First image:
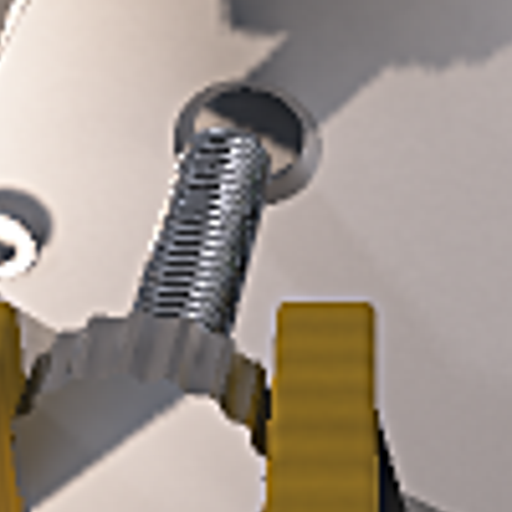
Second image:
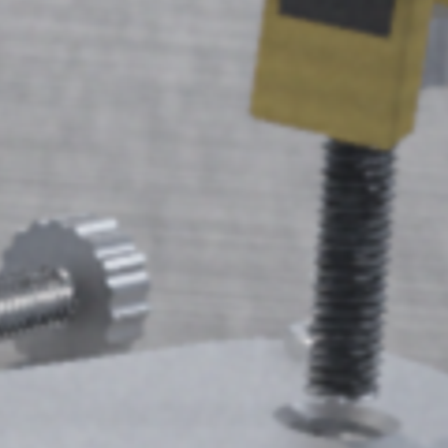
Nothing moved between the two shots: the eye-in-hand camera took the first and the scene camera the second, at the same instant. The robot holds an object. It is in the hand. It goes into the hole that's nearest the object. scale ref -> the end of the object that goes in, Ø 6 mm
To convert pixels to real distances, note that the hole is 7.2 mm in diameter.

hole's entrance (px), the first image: [247, 144]
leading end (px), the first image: [227, 162]
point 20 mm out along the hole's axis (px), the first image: [212, 329]
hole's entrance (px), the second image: [337, 420]
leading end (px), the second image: [340, 394]
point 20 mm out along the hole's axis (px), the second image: [366, 159]
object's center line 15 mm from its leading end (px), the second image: [356, 195]
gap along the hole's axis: 1.7 mm
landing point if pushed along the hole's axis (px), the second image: [338, 415]
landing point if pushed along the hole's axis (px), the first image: [230, 148]
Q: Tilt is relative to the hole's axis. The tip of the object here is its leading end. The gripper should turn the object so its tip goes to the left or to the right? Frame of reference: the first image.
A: So the tip goes to the left.
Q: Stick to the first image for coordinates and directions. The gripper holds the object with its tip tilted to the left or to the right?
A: The tip is tilted to the right.
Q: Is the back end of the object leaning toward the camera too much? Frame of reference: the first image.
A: No
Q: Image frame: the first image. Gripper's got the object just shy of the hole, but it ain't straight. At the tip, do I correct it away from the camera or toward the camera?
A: Away
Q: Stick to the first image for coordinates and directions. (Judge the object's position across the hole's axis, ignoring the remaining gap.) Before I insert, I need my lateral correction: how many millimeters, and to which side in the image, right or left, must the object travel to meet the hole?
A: 1.1 mm, right
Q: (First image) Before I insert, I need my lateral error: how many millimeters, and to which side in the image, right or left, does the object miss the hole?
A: 1.1 mm, left
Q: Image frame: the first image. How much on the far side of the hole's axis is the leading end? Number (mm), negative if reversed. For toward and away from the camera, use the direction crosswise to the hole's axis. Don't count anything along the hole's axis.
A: +0.5
